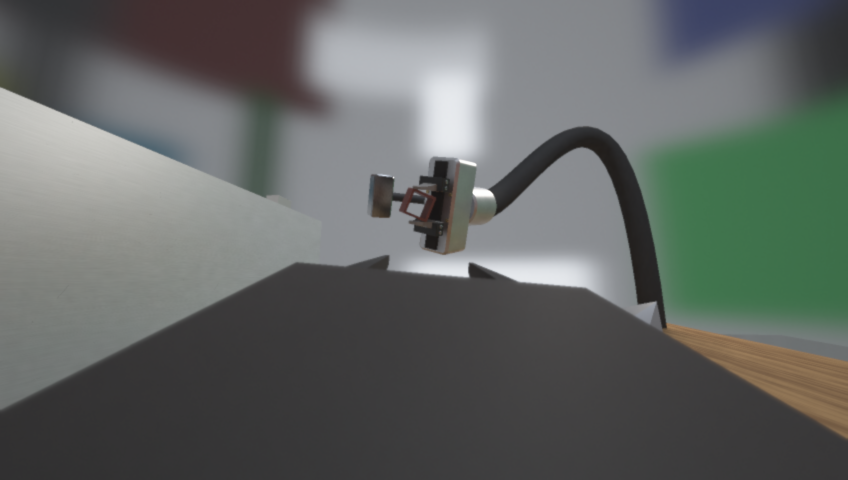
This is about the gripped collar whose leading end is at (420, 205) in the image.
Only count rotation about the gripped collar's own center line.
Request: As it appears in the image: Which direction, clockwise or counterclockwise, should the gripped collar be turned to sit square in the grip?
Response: counterclockwise
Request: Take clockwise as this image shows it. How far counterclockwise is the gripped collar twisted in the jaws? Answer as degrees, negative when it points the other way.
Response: -17
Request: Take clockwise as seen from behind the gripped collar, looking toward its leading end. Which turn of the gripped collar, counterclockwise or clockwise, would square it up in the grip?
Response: clockwise
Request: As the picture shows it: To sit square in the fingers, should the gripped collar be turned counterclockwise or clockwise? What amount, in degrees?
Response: 17° counterclockwise
